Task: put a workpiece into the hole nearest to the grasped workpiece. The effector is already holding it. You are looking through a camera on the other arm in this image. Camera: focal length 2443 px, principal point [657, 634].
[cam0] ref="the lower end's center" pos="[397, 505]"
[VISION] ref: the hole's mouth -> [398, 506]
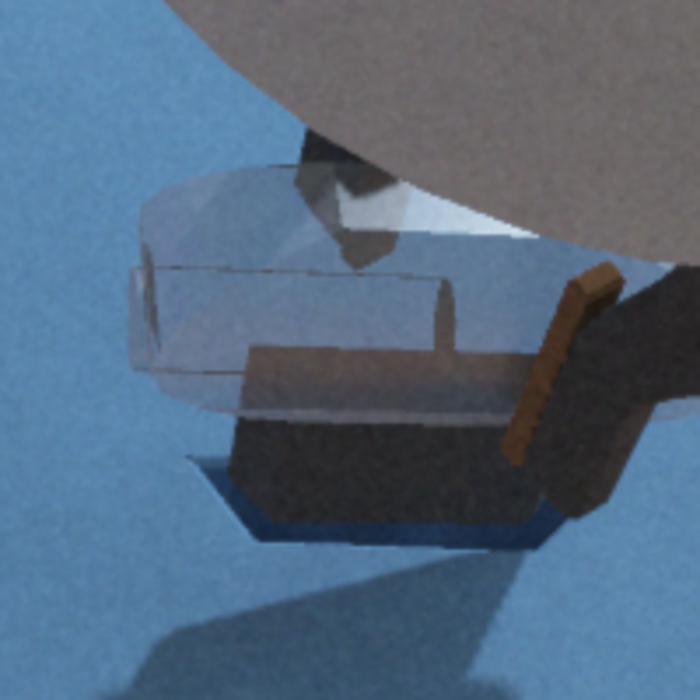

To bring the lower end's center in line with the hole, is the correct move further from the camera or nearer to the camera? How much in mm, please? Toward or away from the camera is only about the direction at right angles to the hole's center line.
4 mm further
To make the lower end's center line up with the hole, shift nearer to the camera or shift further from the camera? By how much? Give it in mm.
4 mm further
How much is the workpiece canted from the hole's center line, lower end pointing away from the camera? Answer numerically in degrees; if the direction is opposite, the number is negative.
-3
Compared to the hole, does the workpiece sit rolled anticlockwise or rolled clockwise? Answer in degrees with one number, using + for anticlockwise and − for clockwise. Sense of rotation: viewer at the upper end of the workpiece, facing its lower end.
10
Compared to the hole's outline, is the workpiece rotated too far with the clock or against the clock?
against
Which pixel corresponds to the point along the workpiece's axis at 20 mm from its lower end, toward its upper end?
[435, 364]
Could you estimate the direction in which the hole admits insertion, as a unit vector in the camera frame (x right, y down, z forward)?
[-0.06, 0.53, 0.85]
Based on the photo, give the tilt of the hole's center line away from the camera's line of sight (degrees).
35
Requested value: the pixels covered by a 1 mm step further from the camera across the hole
8.6
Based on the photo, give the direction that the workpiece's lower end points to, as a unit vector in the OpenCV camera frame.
[-0.25, 0.57, 0.79]
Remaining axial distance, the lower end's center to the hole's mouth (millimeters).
6 mm
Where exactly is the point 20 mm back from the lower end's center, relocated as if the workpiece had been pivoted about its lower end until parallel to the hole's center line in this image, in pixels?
[391, 372]
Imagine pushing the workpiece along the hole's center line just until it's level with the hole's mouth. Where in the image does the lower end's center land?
[399, 541]
